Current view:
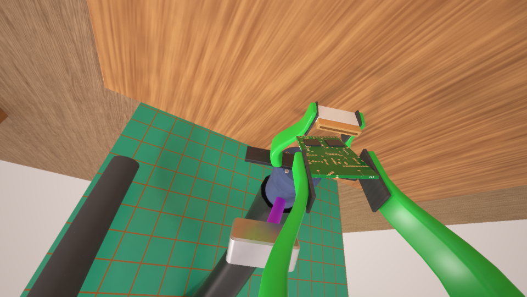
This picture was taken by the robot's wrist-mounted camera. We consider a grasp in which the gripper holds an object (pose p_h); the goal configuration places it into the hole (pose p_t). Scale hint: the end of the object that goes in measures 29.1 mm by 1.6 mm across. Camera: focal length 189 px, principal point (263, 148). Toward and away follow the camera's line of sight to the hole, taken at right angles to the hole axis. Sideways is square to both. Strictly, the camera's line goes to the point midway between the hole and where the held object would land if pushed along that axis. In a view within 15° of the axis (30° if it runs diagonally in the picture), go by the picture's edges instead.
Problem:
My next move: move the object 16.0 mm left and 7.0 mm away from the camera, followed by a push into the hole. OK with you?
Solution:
No. That move goes the wrong way. Tilt the object's rear end 12 deg left and 25 deg away from the camera, pivoting on its tip. Roll it 12 deg clockwise, as seen from its rear end. Shift the object 16.0 mm right and 7.0 mm away from the camera. Then push it straight in.
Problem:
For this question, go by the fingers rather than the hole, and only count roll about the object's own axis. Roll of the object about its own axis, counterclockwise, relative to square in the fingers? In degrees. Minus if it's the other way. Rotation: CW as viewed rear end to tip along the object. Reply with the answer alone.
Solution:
-1
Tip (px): (316, 137)
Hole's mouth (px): (339, 130)
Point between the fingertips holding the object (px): (330, 158)
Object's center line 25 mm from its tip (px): (326, 150)
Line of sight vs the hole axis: 45 deg
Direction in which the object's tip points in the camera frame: [0.03, -0.37, 0.93]
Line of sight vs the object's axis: 23 deg
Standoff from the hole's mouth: 8.7 mm
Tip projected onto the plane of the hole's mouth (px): (315, 128)
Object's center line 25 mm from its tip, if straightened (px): (320, 165)
